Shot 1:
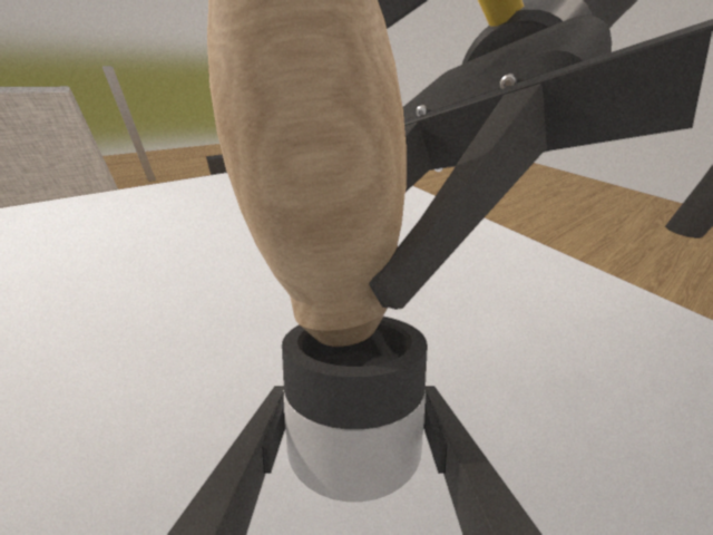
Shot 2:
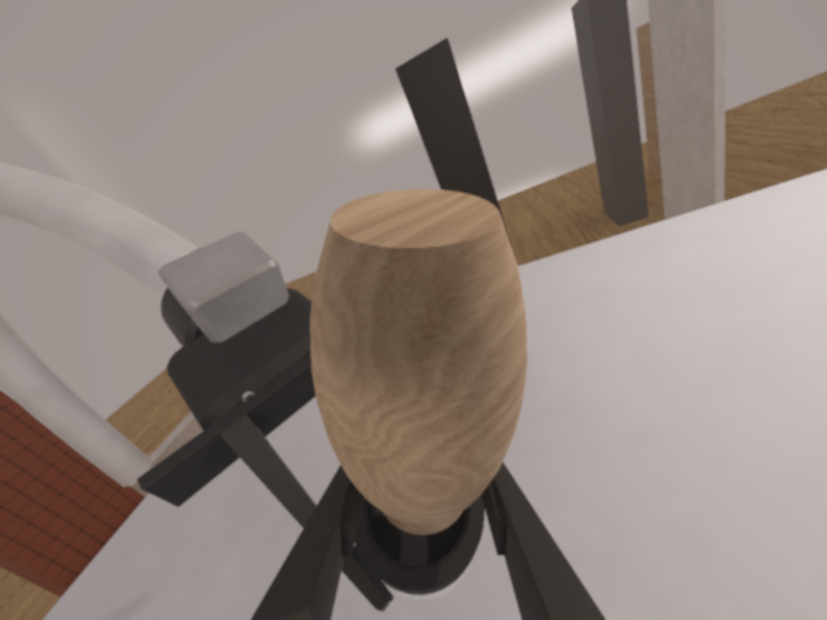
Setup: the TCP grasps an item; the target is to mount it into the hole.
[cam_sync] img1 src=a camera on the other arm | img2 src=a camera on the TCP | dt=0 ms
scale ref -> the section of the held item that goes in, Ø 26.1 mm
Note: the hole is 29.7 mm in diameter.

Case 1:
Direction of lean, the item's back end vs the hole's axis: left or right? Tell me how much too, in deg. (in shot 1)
left, 8°
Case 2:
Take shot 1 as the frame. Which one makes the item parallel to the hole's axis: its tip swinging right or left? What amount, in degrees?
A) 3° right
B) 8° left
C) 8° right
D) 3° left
B
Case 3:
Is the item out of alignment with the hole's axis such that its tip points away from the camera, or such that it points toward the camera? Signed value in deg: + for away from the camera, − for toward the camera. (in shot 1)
5
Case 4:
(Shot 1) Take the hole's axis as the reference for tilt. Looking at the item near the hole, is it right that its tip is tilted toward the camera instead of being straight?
No
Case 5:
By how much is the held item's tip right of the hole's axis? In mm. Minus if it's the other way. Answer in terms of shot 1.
-2
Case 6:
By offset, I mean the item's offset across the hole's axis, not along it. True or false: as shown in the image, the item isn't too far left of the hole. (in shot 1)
False
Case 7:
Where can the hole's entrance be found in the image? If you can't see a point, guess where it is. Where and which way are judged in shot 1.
(354, 337)
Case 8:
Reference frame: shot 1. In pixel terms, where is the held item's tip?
(345, 329)
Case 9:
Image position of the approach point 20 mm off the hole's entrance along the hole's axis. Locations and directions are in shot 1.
(354, 267)
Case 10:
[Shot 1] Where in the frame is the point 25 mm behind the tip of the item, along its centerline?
(331, 242)
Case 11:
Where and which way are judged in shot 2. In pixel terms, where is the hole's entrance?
(416, 502)
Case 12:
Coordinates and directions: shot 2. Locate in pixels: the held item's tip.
(422, 494)
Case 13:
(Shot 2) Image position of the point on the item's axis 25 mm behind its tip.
(420, 446)
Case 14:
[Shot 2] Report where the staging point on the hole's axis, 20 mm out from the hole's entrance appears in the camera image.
(412, 480)
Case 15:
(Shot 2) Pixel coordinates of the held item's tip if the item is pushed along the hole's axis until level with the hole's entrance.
(422, 496)
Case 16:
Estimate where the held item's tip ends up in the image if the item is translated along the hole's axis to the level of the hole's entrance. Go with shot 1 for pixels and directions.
(345, 336)
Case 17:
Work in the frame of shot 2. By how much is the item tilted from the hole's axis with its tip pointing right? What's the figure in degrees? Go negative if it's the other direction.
-1
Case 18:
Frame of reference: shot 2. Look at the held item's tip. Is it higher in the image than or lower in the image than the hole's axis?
higher
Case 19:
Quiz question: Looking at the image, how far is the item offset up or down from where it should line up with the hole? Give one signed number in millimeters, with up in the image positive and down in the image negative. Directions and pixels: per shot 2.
+2 mm
